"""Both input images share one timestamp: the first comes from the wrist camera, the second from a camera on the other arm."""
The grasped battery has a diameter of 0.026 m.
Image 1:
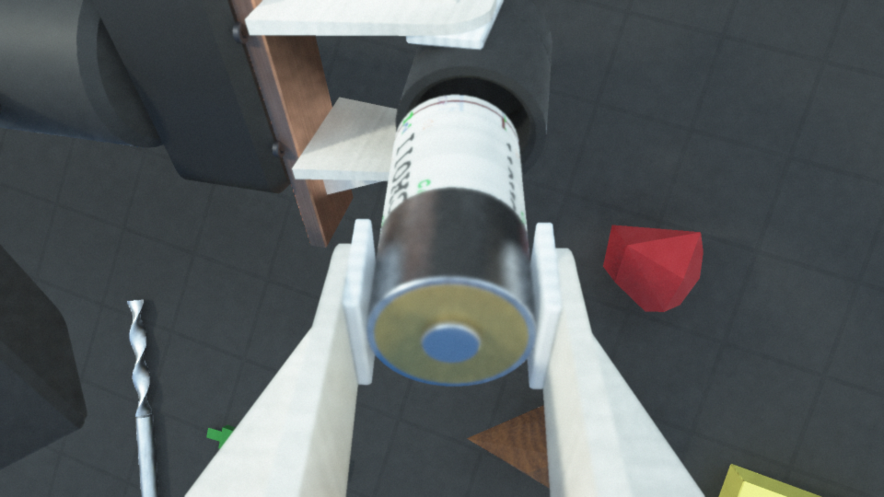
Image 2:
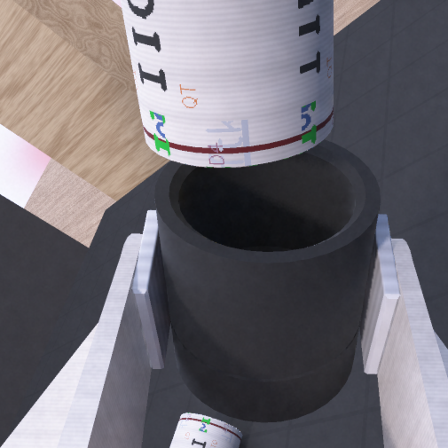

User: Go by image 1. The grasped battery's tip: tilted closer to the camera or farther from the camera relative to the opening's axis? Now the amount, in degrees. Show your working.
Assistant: Tip at (456, 149)
50 mm back along its center line: (450, 338)
If it were straight, that would be at (413, 351)
The difference has a component of 16.9 px closer to the camera
At about 3.55 px/mm, that's 16.9 / 3.55 = 4.8 mm
Its back end leans asin(4.8 / 50) = 6° that way, so its tip points farther from the camera
Answer: 6° farther
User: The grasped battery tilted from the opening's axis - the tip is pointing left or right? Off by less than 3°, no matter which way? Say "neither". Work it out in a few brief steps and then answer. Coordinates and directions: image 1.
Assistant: Tip at (456, 149)
50 mm back along its center line: (450, 338)
If it were straight, that would be at (413, 351)
The difference has a component of 34.0 px right
At about 6.49 px/mm, that's 34.0 / 6.49 = 5.2 mm
Its back end leans asin(5.2 / 50) = 6° that way, so its tip points left
Answer: left
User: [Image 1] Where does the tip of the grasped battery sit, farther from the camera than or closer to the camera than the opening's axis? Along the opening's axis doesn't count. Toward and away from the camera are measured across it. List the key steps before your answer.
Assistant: Image 1: tip at (456, 149), opening at (469, 133)
Image 2: tip at (239, 127), opening at (267, 187)
Let g be the gap along the axis, d the offset away from image 1's camera, and s the offset to the right in image 1
s ≈ -2.1 mm
In image 1 it looks 3.9 mm out along the axis: 0.62 g + 0.79 d + 0.01 s = 3.9
In image 2 it looks 8.2 mm out along the axis: 0.81 g - 0.12 d + 0.57 s = 8.2
Solving: g = 11.1 mm, d = -3.7 mm
Answer: closer
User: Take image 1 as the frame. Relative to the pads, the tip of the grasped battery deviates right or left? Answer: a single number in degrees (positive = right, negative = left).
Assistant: 0
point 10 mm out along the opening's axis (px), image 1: (464, 161)
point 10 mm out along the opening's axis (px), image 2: (268, 129)
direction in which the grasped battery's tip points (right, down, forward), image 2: [0.07, 0.83, 0.55]
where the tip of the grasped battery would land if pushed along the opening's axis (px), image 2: (240, 191)
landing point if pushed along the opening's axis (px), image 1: (463, 118)
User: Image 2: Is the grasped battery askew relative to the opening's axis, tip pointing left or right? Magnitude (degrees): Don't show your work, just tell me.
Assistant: 4° right
